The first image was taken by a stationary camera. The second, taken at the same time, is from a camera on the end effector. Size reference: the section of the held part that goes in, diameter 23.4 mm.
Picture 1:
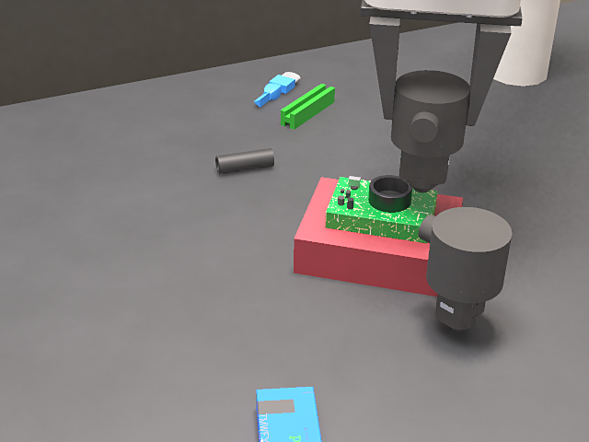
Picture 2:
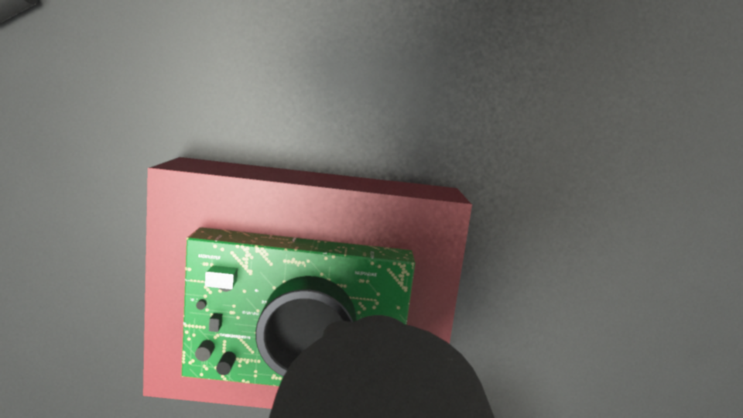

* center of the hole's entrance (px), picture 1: (390, 185)
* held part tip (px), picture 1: (421, 188)
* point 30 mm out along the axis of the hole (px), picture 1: (393, 149)
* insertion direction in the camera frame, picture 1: [-0.01, 0.83, 0.56]
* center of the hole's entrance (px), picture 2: (305, 337)
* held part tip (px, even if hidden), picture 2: (377, 341)
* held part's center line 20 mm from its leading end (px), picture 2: (378, 376)
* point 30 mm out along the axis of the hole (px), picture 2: (291, 392)
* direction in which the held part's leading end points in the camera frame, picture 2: [0.00, -0.23, 0.97]
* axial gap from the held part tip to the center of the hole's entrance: 0.7 mm
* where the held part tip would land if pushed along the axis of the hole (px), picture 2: (377, 340)
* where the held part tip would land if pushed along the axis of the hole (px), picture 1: (421, 189)
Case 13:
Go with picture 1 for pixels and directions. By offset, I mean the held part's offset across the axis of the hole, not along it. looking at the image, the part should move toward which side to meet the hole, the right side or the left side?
the left side
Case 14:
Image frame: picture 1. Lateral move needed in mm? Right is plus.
-21.9 mm
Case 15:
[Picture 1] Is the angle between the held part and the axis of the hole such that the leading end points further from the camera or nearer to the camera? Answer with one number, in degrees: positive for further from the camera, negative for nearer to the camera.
0
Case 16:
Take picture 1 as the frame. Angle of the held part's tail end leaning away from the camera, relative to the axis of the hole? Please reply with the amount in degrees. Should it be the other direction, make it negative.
0
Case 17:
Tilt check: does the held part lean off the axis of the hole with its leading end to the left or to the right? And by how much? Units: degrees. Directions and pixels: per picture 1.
0°
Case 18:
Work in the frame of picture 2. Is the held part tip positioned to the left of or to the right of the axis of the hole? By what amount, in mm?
21.8 mm right
